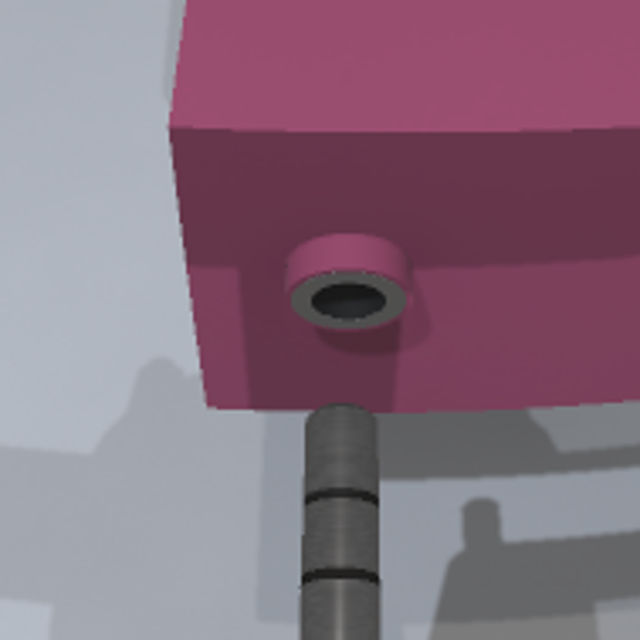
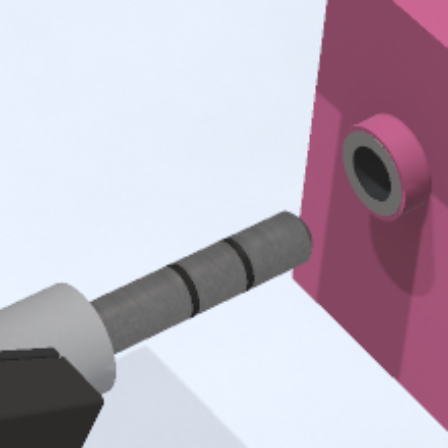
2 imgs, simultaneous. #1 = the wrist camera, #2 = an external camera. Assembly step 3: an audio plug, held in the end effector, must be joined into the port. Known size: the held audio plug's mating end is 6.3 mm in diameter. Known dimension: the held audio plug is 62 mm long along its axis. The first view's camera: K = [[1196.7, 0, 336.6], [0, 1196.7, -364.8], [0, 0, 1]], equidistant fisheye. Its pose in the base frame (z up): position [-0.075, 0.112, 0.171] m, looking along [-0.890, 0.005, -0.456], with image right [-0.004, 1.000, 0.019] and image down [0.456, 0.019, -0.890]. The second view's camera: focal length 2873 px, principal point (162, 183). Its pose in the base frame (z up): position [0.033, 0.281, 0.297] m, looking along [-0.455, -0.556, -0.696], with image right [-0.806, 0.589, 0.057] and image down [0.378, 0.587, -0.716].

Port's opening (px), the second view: (372, 173)
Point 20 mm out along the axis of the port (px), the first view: (349, 498)
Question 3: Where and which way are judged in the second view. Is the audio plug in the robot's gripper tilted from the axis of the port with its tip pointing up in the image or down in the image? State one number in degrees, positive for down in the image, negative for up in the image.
+0.7
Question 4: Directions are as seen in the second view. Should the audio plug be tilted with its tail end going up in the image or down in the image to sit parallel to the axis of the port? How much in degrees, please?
Down, 0.7°
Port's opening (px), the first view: (348, 301)
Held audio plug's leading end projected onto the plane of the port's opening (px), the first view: (341, 327)
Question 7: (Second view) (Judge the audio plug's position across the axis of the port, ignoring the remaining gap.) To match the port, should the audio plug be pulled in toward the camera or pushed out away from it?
Pulled in
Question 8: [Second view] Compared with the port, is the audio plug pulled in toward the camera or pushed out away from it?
Pushed out
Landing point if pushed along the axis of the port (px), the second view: (364, 202)
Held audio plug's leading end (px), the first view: (341, 413)
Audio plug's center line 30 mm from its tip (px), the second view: (81, 337)
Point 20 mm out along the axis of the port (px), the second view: (230, 242)
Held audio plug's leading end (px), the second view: (300, 234)
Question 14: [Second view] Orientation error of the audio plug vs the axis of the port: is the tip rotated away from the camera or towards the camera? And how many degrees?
Away, 0.5°
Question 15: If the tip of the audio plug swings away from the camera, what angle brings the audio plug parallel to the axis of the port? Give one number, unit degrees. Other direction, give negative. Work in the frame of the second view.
-0.5
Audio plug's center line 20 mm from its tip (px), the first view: (340, 616)
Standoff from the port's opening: 0.9 cm
